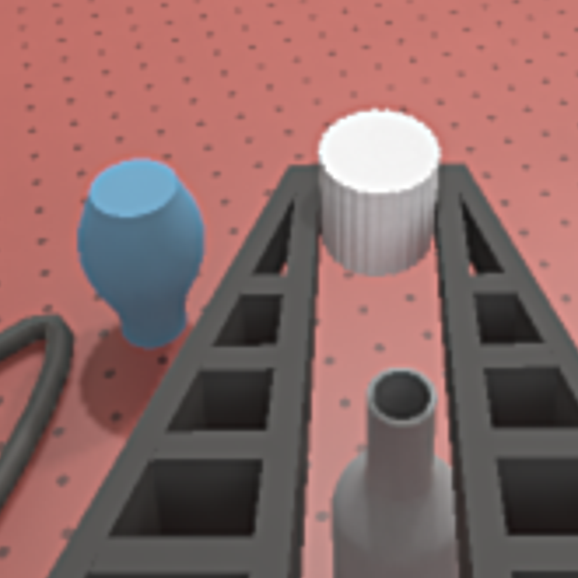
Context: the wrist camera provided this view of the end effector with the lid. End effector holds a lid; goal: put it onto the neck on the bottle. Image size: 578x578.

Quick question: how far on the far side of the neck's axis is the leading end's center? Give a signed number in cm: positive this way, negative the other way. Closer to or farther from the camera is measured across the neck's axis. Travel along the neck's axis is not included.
0.8

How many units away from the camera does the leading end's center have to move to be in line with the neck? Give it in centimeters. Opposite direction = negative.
-0.8

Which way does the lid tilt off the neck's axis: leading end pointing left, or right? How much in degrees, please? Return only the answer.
Left, 1°

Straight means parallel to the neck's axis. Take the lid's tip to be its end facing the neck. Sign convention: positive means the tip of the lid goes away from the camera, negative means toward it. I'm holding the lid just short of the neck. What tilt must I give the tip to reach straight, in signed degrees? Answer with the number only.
-4

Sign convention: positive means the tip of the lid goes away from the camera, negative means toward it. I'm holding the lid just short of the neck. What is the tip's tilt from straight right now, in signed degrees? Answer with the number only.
4

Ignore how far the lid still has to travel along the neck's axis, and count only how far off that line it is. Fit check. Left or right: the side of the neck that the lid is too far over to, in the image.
Left

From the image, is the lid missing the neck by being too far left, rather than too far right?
Yes

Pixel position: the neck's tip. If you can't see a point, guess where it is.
[401, 395]

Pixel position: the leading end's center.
[377, 233]

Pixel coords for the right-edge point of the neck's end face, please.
[437, 396]

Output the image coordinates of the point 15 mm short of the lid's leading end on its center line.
[379, 160]

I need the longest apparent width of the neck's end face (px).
71 px

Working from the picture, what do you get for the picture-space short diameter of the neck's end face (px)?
59 px

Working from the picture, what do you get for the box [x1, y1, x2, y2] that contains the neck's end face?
[365, 366, 437, 425]

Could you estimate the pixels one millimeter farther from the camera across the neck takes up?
5.3

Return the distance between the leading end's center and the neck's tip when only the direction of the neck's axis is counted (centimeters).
2.7 cm

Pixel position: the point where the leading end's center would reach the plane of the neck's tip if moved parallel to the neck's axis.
[376, 355]

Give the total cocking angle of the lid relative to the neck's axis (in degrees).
4°
